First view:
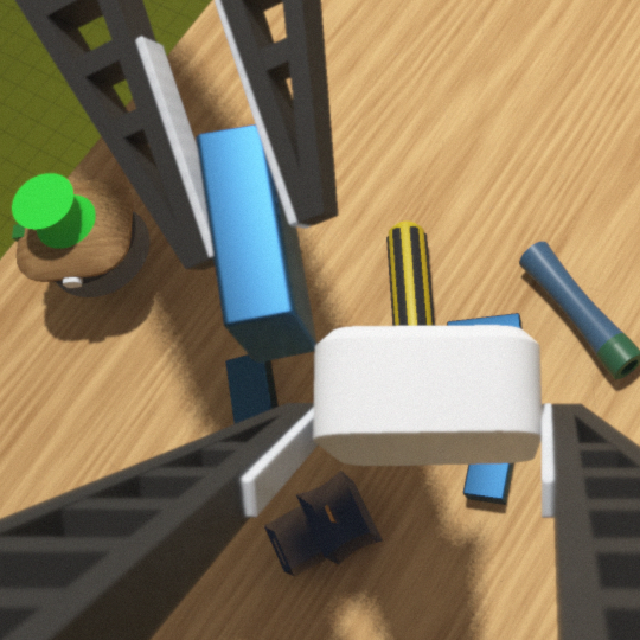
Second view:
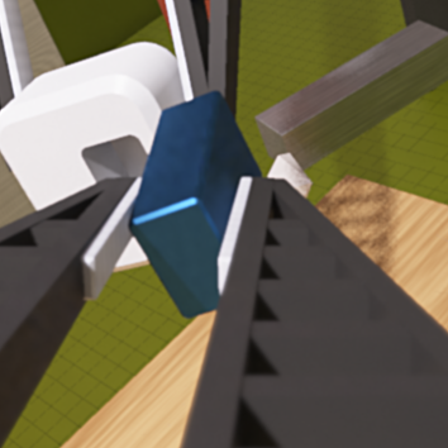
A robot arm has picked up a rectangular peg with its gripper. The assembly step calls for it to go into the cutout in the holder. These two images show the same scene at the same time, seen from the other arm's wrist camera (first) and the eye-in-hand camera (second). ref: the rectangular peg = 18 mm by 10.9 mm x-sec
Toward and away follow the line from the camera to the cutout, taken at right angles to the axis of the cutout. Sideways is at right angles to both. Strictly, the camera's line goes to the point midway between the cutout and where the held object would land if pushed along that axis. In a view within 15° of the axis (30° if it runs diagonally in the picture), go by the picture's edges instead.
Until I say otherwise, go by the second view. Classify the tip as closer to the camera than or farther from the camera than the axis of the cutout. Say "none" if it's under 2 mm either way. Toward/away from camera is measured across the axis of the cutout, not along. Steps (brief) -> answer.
The second view: tip at (212, 144), cutout at (131, 187)
The first view: tip at (274, 339), cutout at (398, 356)
Let g be the gap along the axis, d the offset away from the second view's camera, and s the offset to the right in the second view
s ≈ 7.3 mm
In the second view it looks -13.4 mm out along the axis: 0.63 g + 0.78 d - 0.03 s = -13.4
In the first view it looks 2.3 mm out along the axis: 0.97 g - 0.12 d - 0.22 s = 2.3
Solving: g = 1.8 mm, d = -18.3 mm
=> Closer
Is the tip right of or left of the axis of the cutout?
Right
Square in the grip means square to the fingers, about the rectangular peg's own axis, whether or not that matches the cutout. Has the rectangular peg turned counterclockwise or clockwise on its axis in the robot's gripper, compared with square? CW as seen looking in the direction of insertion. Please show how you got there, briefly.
Across its tip, its midline runs from (185, 154) to (240, 134)
Square in the fingers, that would run from (182, 144) to (242, 144)
So it's rolled about 22° counterclockwise
=> Counterclockwise
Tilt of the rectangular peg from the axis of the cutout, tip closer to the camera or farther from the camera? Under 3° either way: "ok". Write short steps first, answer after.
Tip at (212, 144)
30 mm back along its center line: (193, 249)
If it were straight, that would be at (148, 247)
The difference has a component of 19.0 px closer to the camera
At about 5.53 px/mm, that's 19.0 / 5.53 = 3.4 mm
Its rear end leans asin(3.4 / 30) = 7° that way, so its tip points farther from the camera
=> Farther
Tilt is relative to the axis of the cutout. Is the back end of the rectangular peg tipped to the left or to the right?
right
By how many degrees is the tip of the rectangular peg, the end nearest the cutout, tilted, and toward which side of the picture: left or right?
10° to the left
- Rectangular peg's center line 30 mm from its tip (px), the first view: (247, 174)
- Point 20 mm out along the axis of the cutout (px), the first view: (399, 241)
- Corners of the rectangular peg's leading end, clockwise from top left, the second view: (162, 111), (218, 90), (260, 175), (207, 194)
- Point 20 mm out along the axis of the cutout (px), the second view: (85, 252)
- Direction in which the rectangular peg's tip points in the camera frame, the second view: [0.00, -0.53, 0.85]
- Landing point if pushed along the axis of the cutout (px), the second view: (215, 139)
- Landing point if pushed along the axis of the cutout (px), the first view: (273, 350)
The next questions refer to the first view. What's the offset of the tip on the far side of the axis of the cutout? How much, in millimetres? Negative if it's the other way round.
-1.3
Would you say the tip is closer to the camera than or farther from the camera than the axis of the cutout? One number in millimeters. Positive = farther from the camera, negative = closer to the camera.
-1.3
